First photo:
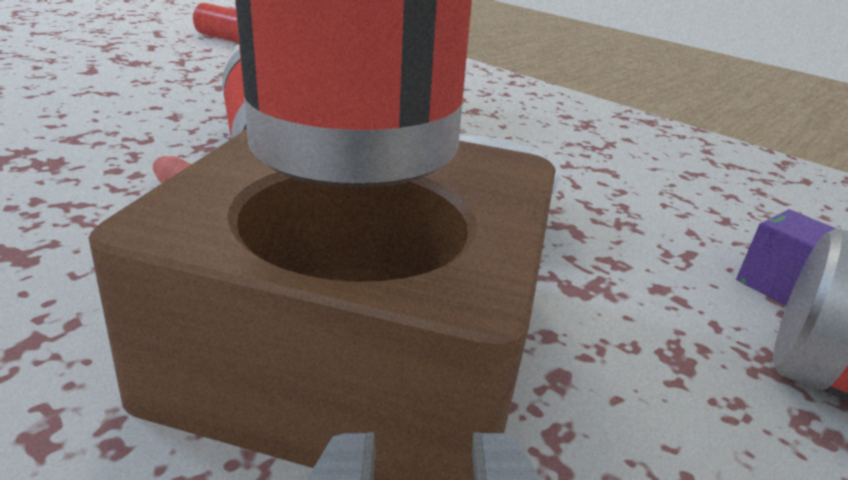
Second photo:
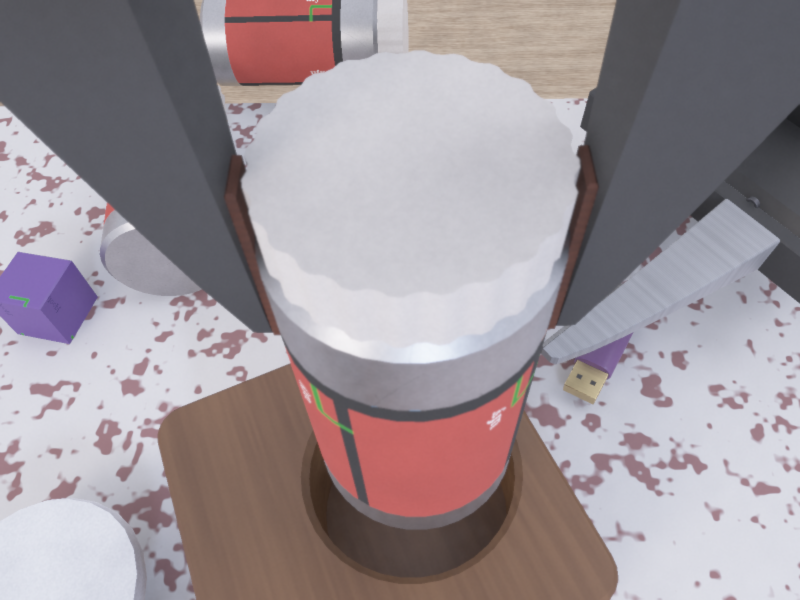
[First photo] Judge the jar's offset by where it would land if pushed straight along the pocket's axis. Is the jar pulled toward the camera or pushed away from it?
pulled
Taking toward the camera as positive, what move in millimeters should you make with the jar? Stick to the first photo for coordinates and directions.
-2 mm
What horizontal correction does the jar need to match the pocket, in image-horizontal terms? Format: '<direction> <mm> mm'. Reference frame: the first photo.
right 1 mm
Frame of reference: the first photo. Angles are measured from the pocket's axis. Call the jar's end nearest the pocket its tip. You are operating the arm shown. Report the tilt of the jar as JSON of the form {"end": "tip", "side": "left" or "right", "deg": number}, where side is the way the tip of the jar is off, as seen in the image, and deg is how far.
{"end": "tip", "side": "right", "deg": 2}
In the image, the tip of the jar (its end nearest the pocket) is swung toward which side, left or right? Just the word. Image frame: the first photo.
right
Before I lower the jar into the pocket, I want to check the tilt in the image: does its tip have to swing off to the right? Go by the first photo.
No
